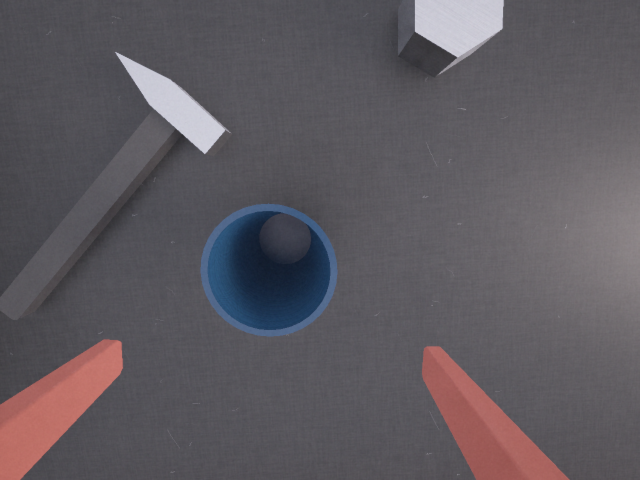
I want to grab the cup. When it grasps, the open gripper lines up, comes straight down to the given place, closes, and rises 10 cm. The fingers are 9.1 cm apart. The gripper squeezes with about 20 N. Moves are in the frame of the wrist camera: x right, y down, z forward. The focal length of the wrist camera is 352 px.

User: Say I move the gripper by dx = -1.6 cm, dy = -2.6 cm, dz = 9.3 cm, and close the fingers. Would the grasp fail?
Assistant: No
